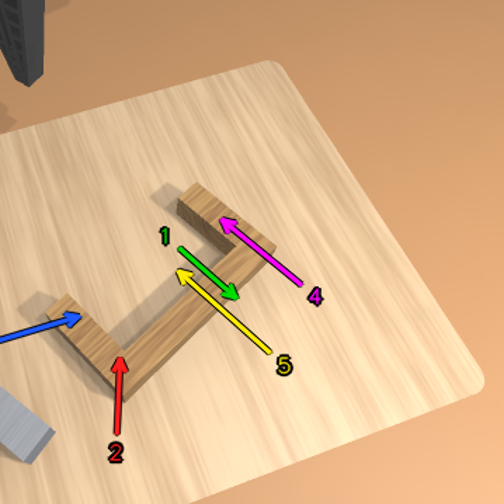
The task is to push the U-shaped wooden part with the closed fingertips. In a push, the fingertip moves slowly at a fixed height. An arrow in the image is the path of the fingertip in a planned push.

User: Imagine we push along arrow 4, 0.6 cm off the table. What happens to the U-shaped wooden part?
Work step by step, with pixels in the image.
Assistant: The push goes from (300, 284) to (222, 220).
In the image, it goes mostly left.
The center of mass is at (174, 296).
The push's line passes above the center of mass.
Pushing left, above the center of mass, turns it counterclockwise.
Answer: It slides, and turns counterclockwise by about 25° (seen from above).
